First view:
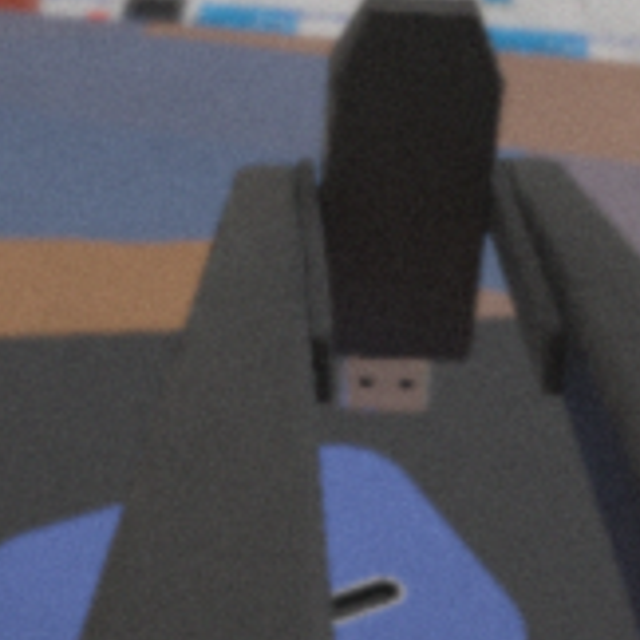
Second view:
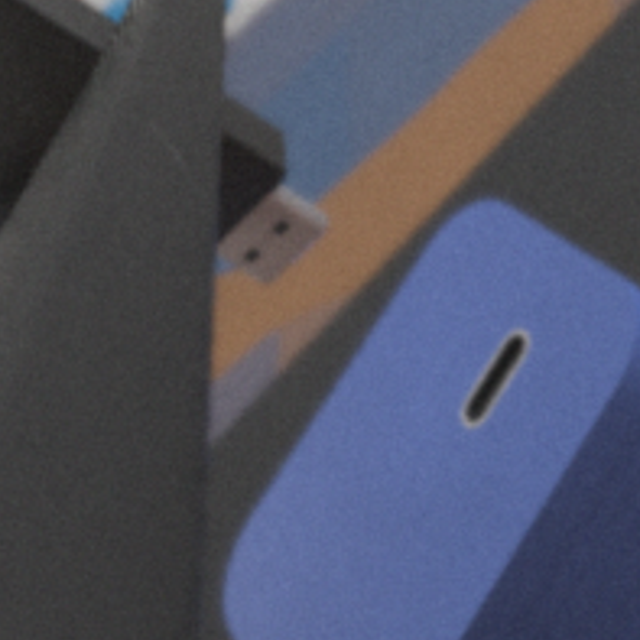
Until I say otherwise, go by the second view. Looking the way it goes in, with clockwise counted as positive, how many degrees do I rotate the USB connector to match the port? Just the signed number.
-26
